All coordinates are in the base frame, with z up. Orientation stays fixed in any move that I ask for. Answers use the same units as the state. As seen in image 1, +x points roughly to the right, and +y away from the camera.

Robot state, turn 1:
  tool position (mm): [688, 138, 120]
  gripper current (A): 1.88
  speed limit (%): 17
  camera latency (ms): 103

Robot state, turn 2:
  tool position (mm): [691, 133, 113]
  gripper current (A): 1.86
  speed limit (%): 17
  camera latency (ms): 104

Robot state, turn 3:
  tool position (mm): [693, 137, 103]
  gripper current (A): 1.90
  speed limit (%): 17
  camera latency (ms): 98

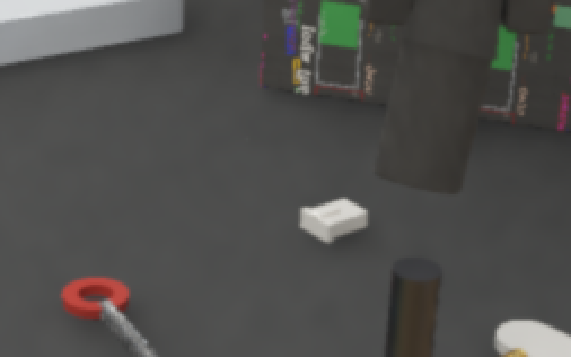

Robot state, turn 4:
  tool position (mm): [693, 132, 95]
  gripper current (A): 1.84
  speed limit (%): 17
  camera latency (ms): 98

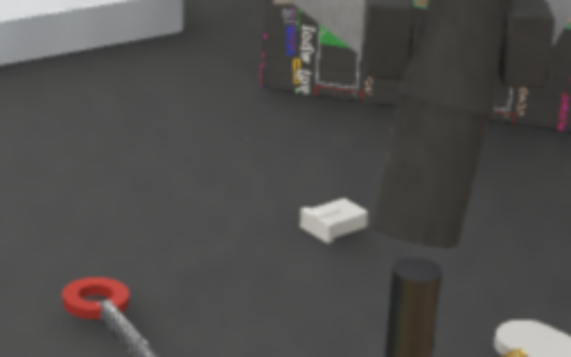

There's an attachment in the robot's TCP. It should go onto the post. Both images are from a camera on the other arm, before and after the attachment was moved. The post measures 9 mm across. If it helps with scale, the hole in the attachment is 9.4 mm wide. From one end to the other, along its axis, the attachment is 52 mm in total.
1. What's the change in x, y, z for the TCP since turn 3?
[0, -5, -8]
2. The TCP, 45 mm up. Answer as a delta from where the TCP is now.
[0, 0, 45]
